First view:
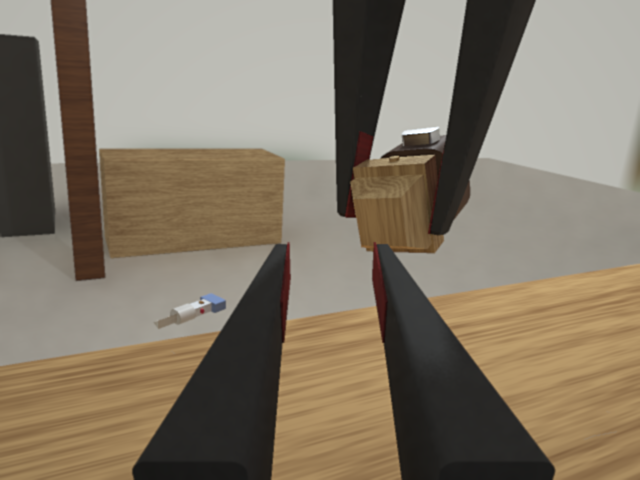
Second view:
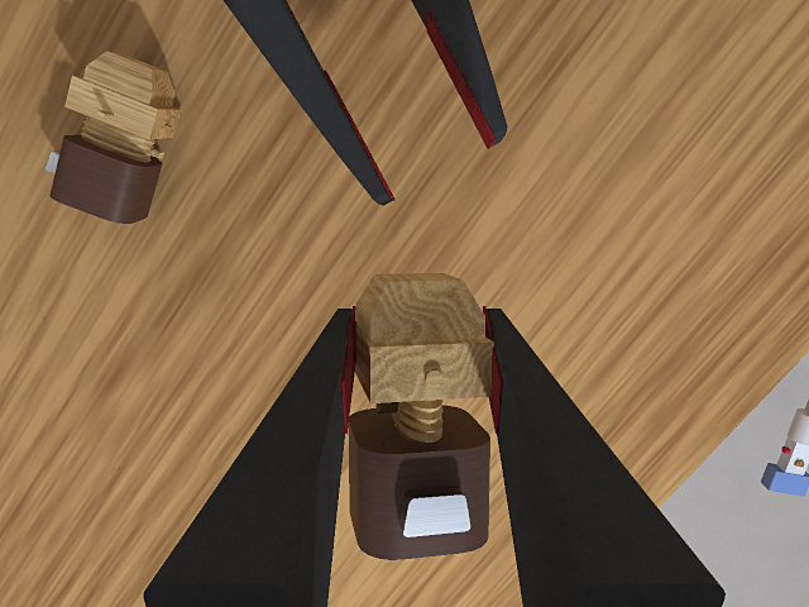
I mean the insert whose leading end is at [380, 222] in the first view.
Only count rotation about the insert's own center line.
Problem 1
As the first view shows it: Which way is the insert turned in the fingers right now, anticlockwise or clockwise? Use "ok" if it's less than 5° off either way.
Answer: anticlockwise
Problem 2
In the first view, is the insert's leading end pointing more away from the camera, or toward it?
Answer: toward
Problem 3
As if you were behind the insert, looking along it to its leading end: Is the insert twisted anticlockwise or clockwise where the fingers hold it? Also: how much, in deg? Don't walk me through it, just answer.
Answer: clockwise, 11.5°
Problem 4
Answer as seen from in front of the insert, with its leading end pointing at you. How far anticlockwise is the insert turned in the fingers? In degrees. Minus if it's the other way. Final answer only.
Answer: 11.5
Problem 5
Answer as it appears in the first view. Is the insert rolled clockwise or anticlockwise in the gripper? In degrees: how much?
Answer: anticlockwise, 11.5°
